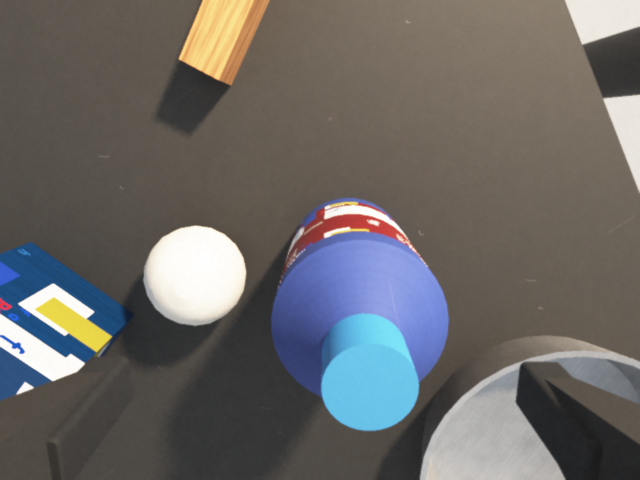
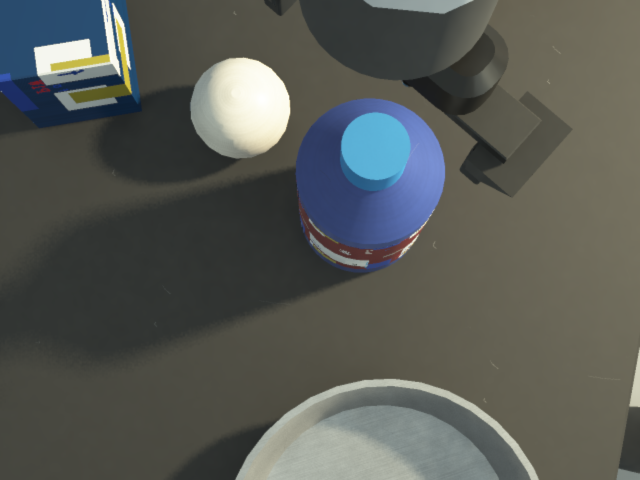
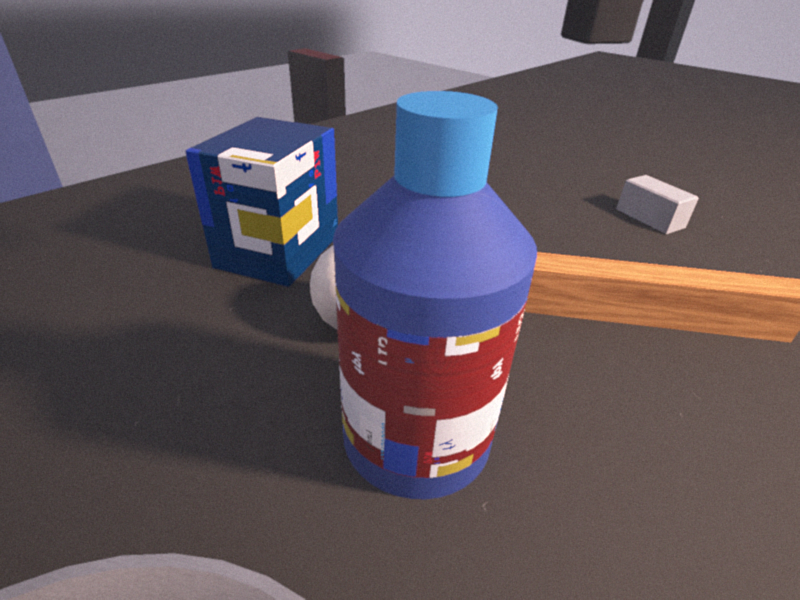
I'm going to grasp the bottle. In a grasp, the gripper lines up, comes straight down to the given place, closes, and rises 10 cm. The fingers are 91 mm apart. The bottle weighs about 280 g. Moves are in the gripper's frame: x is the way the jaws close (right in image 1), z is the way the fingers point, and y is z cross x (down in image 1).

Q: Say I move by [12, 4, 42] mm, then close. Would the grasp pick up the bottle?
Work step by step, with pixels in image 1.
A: Open fingertips: [223, 322] and [502, 325]
Their height above the table: 122 mm
Way in: clear.
The fingers overlap it by 21 mm from their tips.
Width at the pads: 25 mm
Once gripped, the pads press on it about 20° from head-on.
Weight: about 280 g
Center of mass: [353, 288], 11 mm horizontally from the middle of where it's gripped
The pads can hold that.
Answer: Yes.
